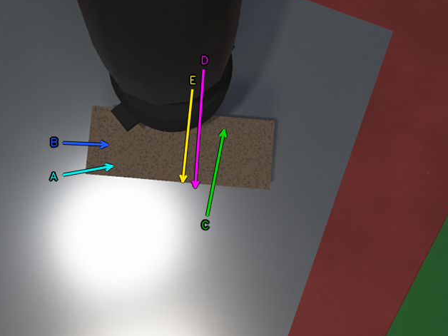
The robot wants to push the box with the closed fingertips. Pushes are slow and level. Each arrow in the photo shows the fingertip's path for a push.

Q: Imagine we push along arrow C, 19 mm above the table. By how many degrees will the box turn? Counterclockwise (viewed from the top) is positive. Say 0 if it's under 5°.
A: 37

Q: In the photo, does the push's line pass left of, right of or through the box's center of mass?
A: Right of it

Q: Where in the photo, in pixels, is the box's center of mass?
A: [181, 149]

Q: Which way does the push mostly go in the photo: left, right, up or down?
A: up

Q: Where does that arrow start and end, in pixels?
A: From [207, 215] to [224, 130]
